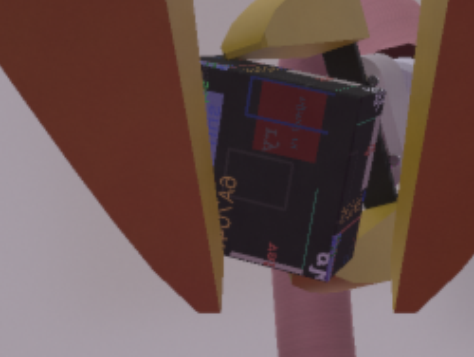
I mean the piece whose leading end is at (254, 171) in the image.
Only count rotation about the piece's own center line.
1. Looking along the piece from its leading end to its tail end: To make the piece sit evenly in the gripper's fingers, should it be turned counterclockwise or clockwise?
counterclockwise
